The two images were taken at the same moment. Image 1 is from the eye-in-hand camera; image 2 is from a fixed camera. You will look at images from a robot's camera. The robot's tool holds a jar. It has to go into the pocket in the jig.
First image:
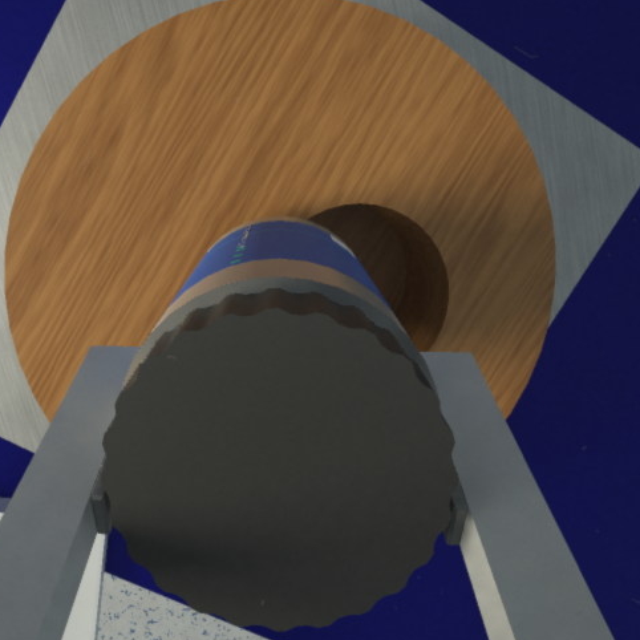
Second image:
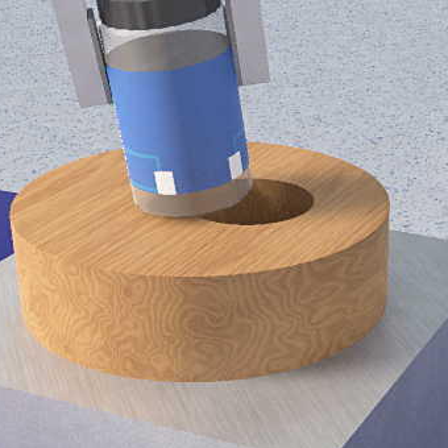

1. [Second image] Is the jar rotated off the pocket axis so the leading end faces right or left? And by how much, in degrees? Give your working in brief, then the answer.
Leading end at (194, 194)
50 mm back along its center line: (175, 93)
If it were straight, that would be at (188, 90)
The difference has a component of 12.9 px left
At about 2.21 px/mm, that's 12.9 / 2.21 = 5.8 mm
Its rear end leans asin(5.8 / 50) = 7° that way, so its leading end points right
So: 7° right

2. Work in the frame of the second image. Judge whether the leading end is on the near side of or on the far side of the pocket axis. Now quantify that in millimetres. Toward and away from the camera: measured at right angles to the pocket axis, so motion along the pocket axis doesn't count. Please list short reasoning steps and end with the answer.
The second image: leading end at (194, 194), pocket at (249, 200)
The first image: leading end at (279, 303), pocket at (357, 298)
Let g be the gap along the axis, d the offset away from the second image's camera, and s the offset to the right in the second image
s ≈ -26.3 mm
In the second image it looks 3.6 mm out along the axis: 0.93 g + 0.36 d + 0.01 s = 3.6
In the first image it looks 16.9 mm across the axis (down is positive): -0.79 d - 0.62 s = 16.9
Solving: g = 4.4 mm, d = -0.8 mm
So: 0.8 mm to the near side

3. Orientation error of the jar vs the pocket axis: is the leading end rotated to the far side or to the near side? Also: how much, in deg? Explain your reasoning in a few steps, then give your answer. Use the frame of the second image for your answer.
If it were straight, the jar would be seen about 70° from end-on
It's seen about 67° from end-on
Its rear end leans 70 - 67 = 3° to the near side, so its leading end points to the far side
So: 3° to the far side
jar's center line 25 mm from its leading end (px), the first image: (279, 328)
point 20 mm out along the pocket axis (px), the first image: (373, 312)
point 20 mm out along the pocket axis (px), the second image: (248, 160)
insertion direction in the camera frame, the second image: [-0.01, 0.88, 0.47]
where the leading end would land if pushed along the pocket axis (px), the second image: (194, 202)
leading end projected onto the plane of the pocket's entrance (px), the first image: (277, 301)

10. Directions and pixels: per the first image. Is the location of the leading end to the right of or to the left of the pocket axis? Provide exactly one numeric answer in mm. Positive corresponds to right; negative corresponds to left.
-26.3

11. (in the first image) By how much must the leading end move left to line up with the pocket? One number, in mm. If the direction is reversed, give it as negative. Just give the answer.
-26.3
